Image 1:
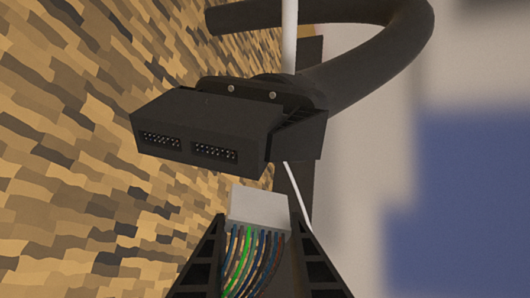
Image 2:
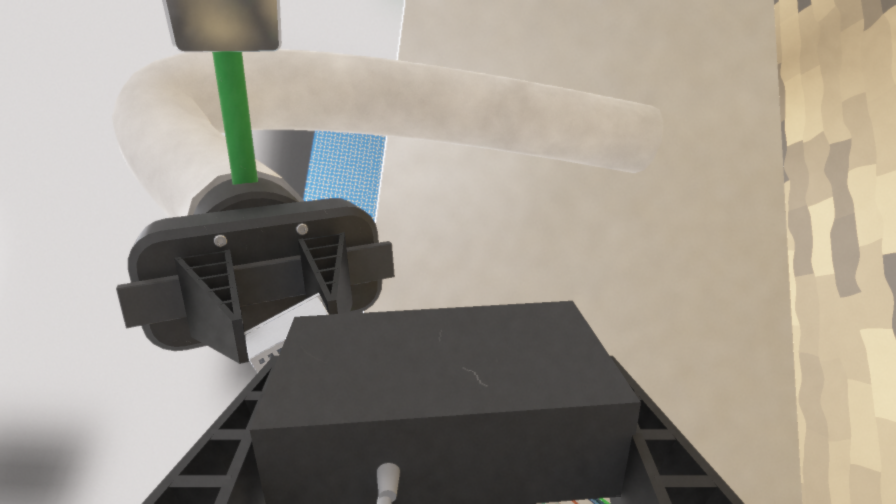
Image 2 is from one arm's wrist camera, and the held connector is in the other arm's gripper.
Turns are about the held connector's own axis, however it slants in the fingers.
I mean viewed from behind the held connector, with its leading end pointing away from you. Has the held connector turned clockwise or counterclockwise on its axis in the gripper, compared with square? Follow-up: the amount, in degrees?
clockwise, 19°
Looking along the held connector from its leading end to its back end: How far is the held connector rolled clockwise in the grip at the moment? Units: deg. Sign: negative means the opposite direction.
-19
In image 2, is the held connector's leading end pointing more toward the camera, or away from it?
toward
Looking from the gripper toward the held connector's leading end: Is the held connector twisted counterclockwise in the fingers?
no
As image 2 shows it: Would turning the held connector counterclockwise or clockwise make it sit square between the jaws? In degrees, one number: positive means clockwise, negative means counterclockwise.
19
